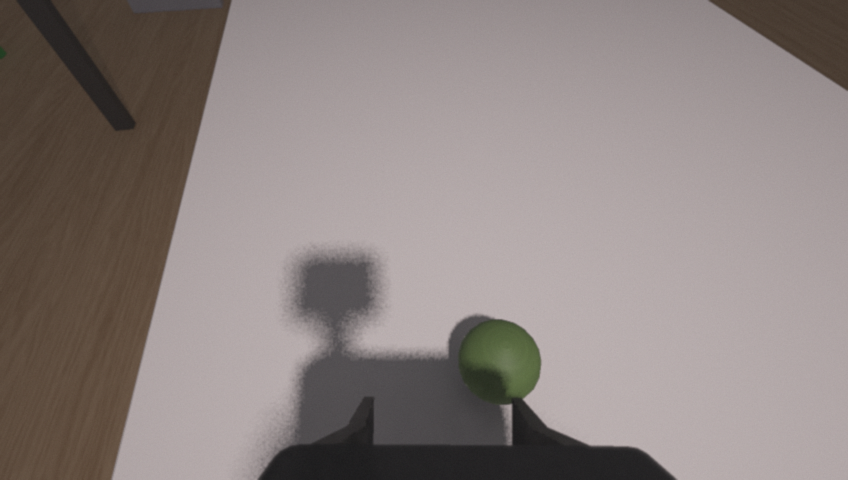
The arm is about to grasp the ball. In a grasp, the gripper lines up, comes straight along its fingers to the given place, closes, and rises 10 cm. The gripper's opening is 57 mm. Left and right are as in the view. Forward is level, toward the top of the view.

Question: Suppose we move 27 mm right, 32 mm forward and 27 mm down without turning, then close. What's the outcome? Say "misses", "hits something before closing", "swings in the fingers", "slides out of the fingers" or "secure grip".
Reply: secure grip

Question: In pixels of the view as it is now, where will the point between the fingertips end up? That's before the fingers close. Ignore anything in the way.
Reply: (490, 366)
